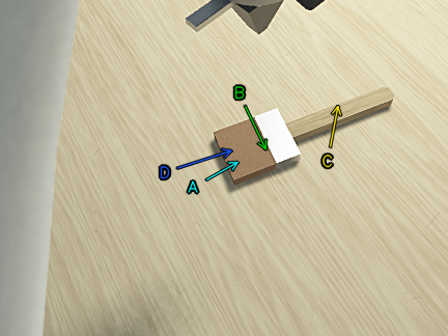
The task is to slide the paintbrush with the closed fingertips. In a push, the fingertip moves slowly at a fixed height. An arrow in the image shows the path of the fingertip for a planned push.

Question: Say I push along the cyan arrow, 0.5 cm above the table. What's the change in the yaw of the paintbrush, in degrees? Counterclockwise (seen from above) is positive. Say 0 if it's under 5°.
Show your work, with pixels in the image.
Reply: The push goes from (206, 179) to (237, 162).
In the image, it goes mostly right.
The center of mass is at (289, 133).
The push's line passes through the center of mass.
Pushing right, through the center of mass, slides it with almost no turn.
Answer: 0
